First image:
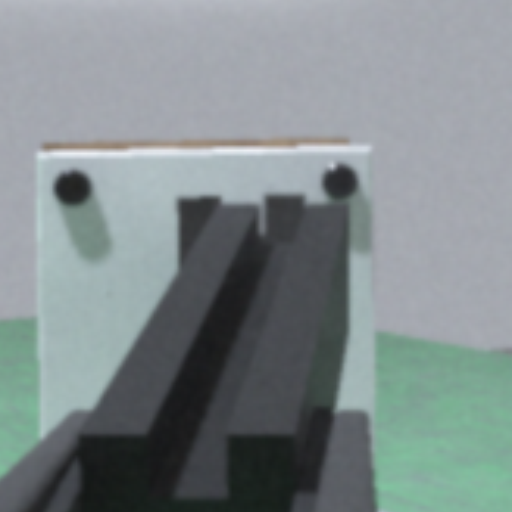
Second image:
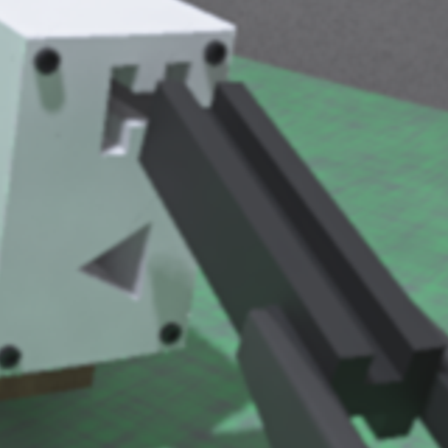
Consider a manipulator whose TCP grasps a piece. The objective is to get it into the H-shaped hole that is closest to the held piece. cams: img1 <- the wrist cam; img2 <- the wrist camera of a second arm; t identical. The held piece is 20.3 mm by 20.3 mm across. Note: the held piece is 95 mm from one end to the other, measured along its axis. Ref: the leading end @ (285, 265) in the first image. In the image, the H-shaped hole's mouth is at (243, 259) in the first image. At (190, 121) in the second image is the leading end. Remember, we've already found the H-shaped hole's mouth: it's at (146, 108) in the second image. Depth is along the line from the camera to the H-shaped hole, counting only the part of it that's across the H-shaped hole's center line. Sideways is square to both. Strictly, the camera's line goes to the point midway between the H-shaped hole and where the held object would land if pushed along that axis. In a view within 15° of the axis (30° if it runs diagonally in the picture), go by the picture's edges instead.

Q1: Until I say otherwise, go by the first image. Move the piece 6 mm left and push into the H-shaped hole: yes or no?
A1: No. Swing the piece's back end 10.6° right and 11.0° up in the image, pivoting on its leading end. Then make that move, and guide it straight in.
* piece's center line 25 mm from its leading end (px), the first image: (268, 313)
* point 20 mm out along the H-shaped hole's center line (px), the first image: (251, 269)
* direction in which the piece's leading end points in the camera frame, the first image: [0.00, -0.17, 0.99]
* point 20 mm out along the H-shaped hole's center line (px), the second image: (194, 137)
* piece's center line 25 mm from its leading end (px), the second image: (230, 181)
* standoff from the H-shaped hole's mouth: 9 mm
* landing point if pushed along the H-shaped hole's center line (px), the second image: (169, 108)
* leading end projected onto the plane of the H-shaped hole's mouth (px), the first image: (280, 261)
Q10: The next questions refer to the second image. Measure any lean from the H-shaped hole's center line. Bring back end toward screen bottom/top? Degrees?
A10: Toward screen top, 14.8°
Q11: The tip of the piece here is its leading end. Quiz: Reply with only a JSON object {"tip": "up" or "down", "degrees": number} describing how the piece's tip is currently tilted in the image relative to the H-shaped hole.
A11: {"tip": "up", "degrees": 14.8}
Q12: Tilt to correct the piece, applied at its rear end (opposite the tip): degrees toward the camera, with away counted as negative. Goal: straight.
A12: -4.2°
